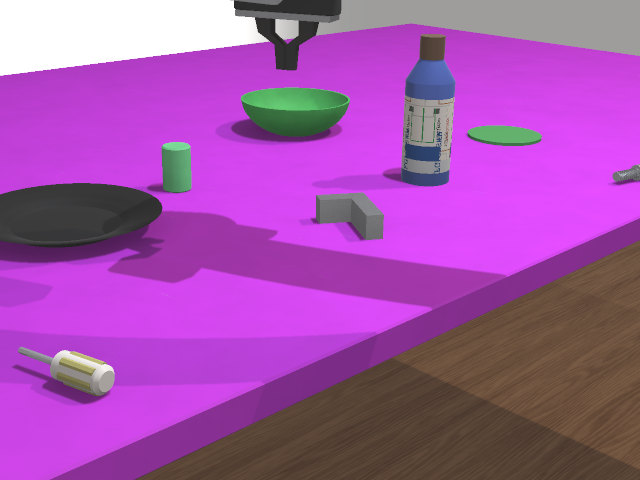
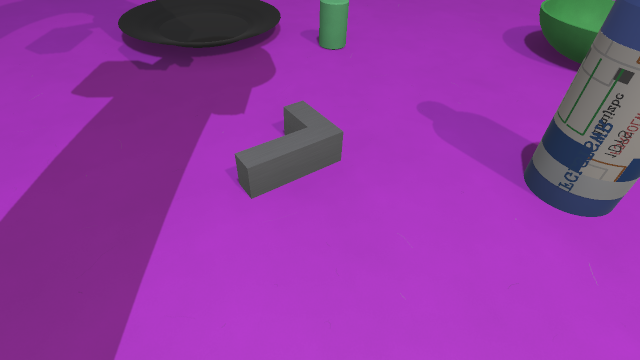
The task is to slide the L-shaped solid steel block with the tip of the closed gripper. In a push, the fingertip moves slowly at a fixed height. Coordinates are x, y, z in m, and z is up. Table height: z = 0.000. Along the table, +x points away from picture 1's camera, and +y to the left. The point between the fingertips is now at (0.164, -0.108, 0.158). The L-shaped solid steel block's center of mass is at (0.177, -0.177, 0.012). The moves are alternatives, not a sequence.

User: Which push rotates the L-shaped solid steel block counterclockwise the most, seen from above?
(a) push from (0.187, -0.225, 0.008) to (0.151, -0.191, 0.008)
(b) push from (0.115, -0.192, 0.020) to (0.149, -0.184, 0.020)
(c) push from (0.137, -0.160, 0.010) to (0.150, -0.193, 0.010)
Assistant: (c)

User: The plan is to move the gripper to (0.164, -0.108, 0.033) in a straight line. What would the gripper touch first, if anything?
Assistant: Nothing

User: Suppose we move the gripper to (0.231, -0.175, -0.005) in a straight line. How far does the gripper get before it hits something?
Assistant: About 0.184 m

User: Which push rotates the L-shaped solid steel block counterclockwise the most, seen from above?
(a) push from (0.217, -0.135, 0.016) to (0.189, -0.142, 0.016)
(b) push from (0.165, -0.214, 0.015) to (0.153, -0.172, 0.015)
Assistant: (a)

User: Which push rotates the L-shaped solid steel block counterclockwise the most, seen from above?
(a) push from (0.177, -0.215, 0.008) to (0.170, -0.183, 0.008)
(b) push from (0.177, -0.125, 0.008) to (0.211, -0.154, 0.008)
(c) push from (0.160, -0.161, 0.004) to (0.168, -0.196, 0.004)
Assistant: (c)

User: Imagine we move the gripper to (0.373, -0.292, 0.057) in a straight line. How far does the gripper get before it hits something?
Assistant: About 0.214 m

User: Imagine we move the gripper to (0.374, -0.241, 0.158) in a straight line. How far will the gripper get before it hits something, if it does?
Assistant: All the way
